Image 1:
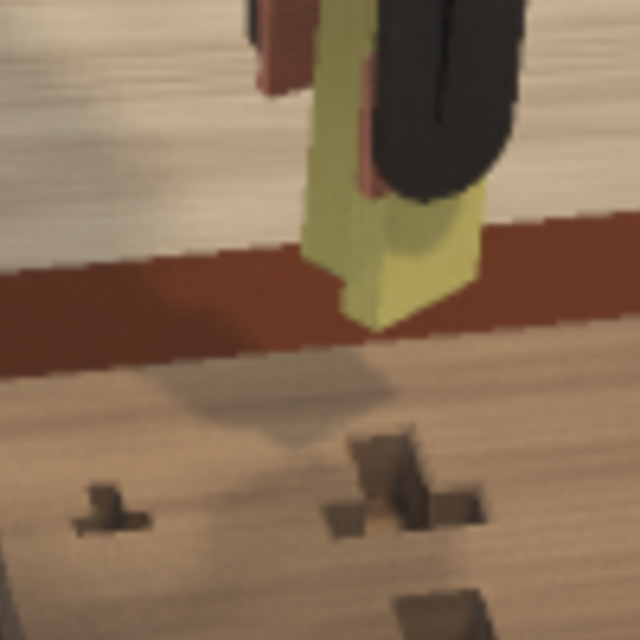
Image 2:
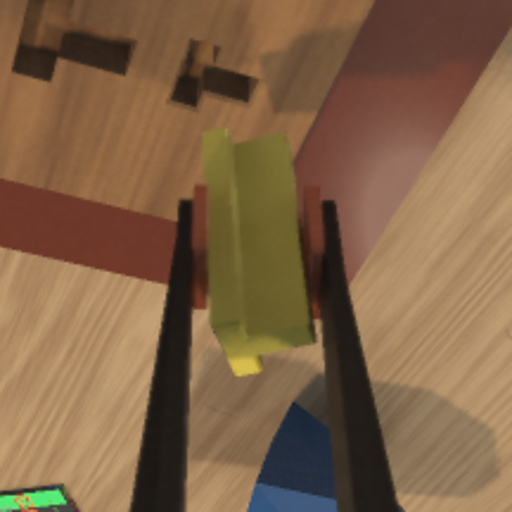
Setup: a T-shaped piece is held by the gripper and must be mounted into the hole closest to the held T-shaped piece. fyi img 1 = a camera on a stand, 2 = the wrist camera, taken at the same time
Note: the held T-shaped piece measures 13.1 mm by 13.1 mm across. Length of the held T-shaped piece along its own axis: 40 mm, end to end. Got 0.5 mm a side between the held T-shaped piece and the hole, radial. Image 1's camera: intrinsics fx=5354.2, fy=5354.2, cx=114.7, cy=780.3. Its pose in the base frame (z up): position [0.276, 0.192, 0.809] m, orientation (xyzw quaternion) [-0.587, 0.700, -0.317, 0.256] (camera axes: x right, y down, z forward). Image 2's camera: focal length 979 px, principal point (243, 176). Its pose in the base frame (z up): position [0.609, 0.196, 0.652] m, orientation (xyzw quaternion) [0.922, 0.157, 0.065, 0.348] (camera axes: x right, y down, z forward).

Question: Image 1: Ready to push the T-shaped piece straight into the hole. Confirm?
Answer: Not yet. Swing the T-shaped piece's back end 4.5 degrees toward the viewer, pivoting on its tip. Twist it 35.0 degrees clockwise, as seen from its back end. Shift the T-shaped piece 3.1 mm to the right and 4.7 mm toward the viewer. Then guide it straight in.
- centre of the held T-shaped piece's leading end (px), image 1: (371, 279)
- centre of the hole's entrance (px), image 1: (394, 478)
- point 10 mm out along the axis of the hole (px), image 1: (399, 390)
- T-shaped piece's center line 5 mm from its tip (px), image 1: (376, 230)
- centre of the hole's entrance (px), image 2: (217, 83)
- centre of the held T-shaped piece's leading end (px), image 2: (250, 148)
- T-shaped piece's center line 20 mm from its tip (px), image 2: (258, 238)
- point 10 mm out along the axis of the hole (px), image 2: (217, 116)
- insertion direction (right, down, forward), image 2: [-0.01, -0.66, 0.75]
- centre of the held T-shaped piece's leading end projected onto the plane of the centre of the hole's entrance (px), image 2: (248, 83)
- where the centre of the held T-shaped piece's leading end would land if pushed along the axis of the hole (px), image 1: (362, 443)
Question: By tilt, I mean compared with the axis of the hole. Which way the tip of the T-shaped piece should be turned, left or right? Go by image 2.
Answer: It should be turned to the right.
